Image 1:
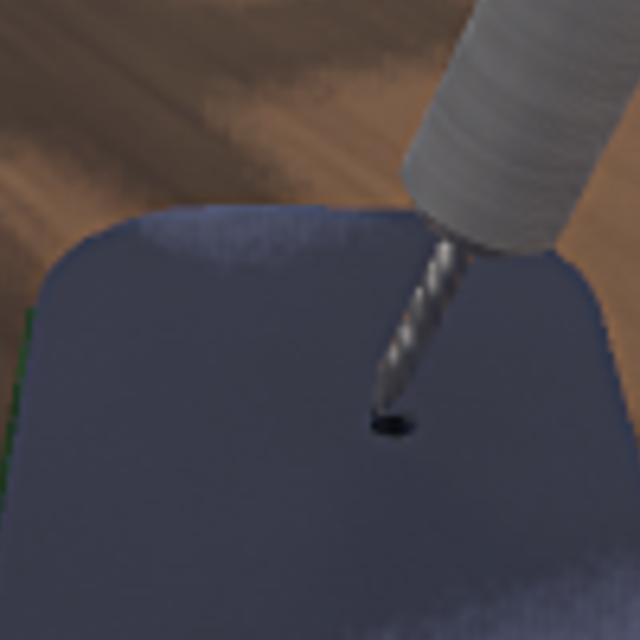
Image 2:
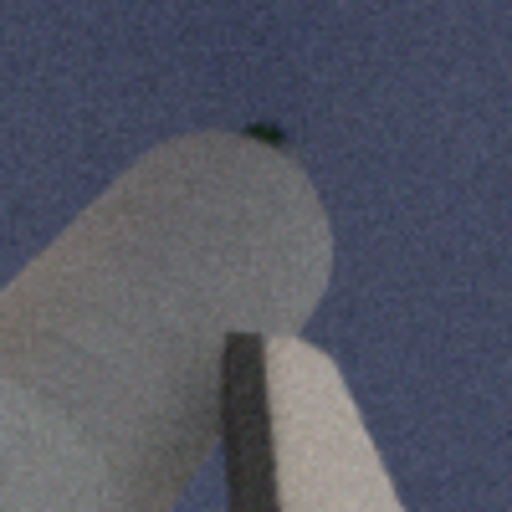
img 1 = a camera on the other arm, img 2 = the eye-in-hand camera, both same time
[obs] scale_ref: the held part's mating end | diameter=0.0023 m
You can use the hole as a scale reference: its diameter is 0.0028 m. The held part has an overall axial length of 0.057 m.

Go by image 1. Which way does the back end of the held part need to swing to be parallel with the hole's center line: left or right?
left
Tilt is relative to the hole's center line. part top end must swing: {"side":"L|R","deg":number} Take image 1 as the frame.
{"side":"L","deg":19.3}
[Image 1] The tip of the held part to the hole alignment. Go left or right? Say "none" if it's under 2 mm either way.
none
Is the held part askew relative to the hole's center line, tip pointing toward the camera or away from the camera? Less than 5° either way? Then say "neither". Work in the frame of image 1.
neither
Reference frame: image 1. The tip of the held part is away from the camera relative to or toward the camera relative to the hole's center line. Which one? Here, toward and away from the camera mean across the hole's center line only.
toward
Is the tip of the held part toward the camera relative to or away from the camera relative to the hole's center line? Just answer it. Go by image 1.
toward
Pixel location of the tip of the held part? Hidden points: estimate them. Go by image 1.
(373, 417)
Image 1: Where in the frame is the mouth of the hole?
(393, 421)
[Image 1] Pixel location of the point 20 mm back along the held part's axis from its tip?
(493, 174)
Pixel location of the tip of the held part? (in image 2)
(300, 149)
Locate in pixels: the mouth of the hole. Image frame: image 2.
(262, 150)
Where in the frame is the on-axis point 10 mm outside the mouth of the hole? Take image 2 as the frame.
(272, 237)
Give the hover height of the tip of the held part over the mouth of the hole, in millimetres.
1.3
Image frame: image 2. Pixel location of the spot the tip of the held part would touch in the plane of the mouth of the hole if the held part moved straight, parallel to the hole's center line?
(298, 138)
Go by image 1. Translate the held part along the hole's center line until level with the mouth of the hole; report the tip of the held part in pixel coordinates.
(373, 433)
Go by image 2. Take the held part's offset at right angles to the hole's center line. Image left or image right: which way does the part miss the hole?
Image right
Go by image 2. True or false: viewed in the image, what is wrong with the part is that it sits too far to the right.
True
